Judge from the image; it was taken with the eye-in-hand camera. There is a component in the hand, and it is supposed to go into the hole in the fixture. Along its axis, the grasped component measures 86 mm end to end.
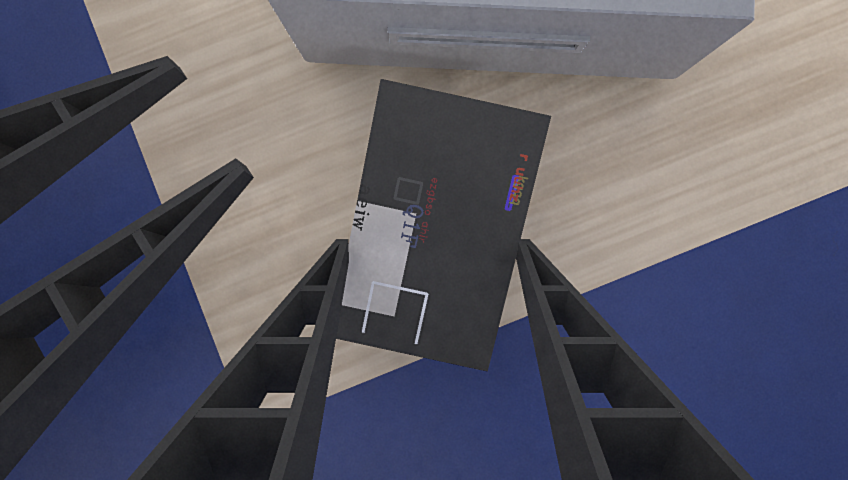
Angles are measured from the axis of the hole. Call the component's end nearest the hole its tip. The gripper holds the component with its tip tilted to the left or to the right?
The tip is tilted to the right.
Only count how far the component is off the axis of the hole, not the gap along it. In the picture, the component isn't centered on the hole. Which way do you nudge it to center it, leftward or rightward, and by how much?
Rightward, 5.7 mm
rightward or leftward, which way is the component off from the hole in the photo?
leftward
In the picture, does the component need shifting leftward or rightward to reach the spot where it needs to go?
It needs shifting rightward.
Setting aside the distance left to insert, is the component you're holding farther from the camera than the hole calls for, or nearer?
Nearer
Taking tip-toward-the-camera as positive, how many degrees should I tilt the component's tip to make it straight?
-12 degrees
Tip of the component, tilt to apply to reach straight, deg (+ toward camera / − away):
-12°
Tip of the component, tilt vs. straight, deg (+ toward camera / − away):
12°
